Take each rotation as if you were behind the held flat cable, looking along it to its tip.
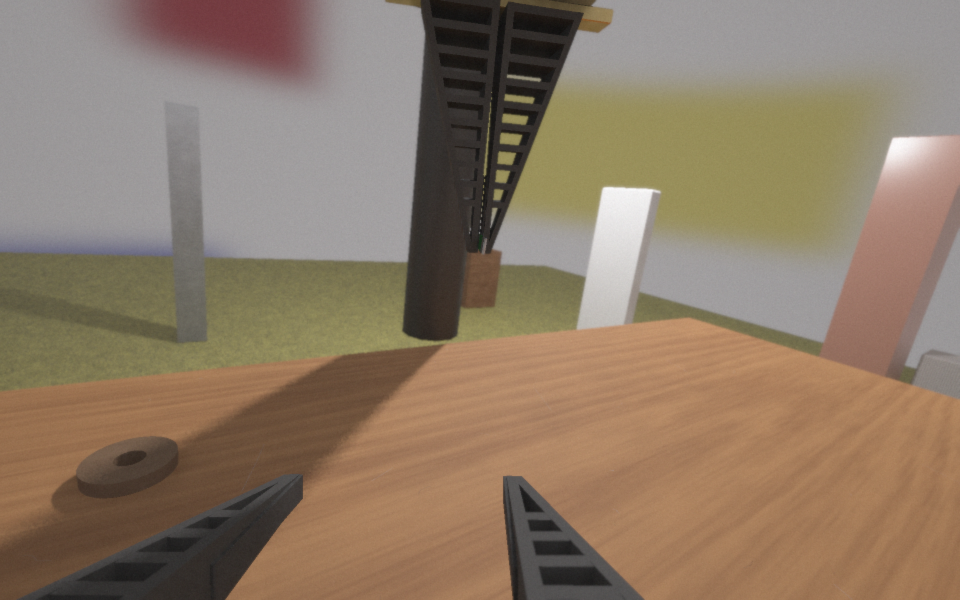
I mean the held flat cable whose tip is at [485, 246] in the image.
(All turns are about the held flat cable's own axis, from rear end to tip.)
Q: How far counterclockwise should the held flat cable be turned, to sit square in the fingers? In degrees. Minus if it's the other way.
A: -5.6
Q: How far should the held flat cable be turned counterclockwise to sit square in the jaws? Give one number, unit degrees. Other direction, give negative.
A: -5.6
